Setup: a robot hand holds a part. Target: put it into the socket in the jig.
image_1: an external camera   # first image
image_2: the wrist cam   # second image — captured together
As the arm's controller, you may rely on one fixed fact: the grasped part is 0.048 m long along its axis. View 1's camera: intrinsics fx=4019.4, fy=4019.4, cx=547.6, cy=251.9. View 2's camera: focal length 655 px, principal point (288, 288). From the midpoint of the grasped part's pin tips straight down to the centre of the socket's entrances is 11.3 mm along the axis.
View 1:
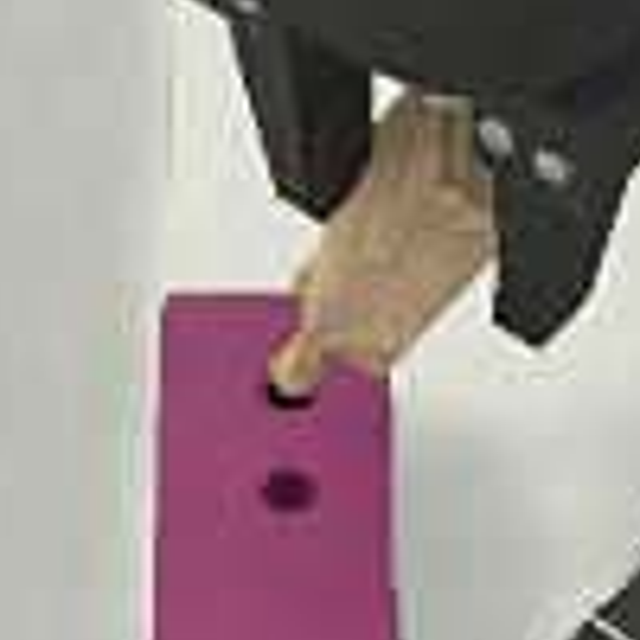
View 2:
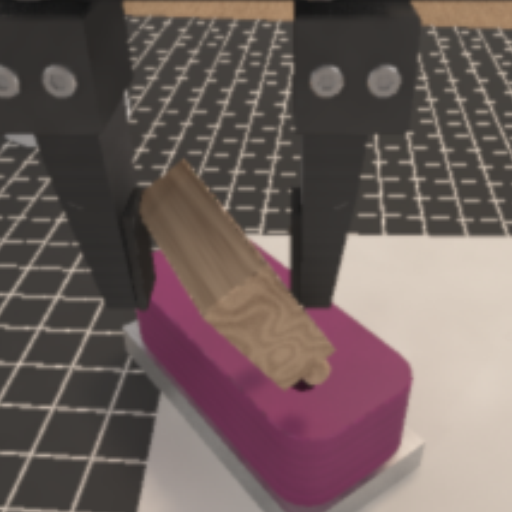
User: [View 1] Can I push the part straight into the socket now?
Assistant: Not yet. Swing the part's tail end 31 deg left, pivoting on its lower end. Twist it 10 deg counterclockwise, as seen from its tail end. Move the part 1.6 mm left and 8.4 mm towards the camera. Then slide it straight in.
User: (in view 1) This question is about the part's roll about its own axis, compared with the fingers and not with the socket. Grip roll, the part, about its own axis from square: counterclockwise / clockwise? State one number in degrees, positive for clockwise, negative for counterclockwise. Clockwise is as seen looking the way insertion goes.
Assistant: -32
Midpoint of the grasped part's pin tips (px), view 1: (299, 335)
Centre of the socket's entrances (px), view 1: (289, 437)
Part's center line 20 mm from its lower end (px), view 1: (377, 249)
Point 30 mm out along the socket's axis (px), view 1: (286, 292)
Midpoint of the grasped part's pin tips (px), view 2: (297, 345)
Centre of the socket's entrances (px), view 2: (280, 358)
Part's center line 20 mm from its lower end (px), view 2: (261, 305)
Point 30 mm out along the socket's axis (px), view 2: (281, 259)
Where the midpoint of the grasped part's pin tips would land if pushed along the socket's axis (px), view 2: (296, 380)
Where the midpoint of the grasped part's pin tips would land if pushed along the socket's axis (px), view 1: (300, 389)
